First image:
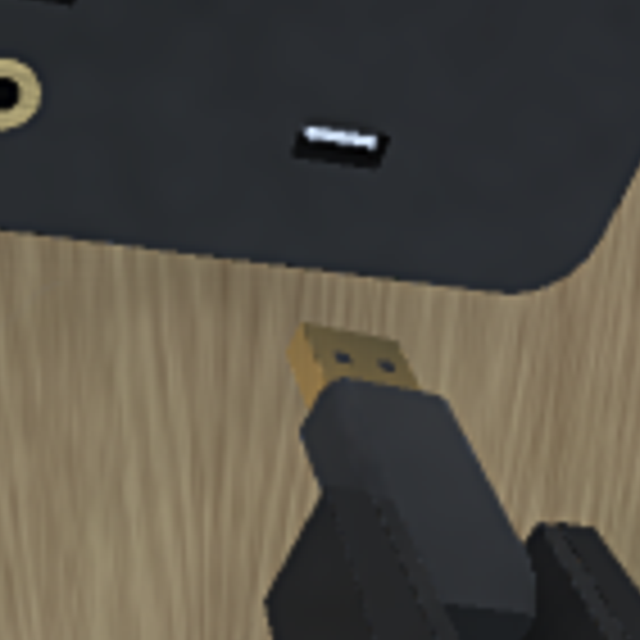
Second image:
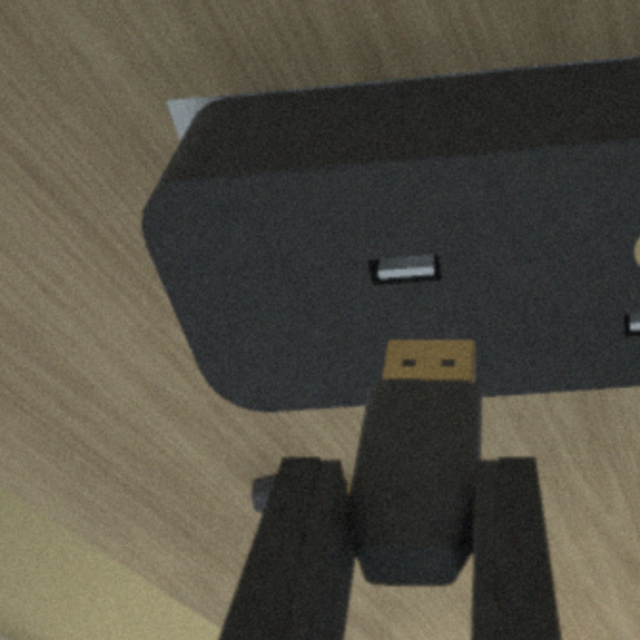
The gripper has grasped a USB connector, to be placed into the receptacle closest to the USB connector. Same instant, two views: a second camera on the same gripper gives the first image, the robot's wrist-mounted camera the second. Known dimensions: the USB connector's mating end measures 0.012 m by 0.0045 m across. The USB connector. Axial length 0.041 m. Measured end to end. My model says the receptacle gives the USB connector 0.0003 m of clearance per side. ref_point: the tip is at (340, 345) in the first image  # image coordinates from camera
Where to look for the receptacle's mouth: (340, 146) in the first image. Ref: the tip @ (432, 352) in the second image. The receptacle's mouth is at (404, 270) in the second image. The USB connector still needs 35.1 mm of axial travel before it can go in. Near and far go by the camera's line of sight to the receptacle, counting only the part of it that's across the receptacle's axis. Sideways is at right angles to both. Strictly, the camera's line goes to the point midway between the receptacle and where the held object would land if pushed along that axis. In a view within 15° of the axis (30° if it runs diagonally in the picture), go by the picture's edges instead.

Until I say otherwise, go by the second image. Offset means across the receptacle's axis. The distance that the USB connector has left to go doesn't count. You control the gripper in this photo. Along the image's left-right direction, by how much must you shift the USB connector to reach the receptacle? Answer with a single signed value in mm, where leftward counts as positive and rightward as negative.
+5.7 mm

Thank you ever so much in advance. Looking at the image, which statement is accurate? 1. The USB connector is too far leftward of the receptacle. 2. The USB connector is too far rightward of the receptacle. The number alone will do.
2

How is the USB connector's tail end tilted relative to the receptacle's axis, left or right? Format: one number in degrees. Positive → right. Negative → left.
0

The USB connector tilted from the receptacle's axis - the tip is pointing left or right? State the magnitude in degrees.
0 deg

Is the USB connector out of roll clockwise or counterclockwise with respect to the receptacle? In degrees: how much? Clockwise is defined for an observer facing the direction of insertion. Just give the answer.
Clockwise, 5 deg

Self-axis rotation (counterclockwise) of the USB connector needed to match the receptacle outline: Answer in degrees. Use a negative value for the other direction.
5

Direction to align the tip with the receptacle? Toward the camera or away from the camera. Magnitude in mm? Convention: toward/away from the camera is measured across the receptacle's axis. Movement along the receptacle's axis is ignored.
Away, 9.2 mm

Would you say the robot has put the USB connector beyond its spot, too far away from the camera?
No

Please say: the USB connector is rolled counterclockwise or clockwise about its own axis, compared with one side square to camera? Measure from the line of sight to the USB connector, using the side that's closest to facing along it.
Counterclockwise

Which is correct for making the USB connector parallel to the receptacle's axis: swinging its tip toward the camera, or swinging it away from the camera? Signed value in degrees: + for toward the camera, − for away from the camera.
1

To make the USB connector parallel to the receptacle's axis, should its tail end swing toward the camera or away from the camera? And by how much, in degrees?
Away, 1 deg
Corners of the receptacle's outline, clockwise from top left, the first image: (301, 121), (391, 135), (378, 170), (289, 157)
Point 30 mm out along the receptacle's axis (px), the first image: (416, 273)
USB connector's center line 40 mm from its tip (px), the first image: (467, 627)
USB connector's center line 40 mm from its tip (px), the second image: (409, 562)
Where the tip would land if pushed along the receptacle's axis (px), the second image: (444, 226)
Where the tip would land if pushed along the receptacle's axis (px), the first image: (265, 187)
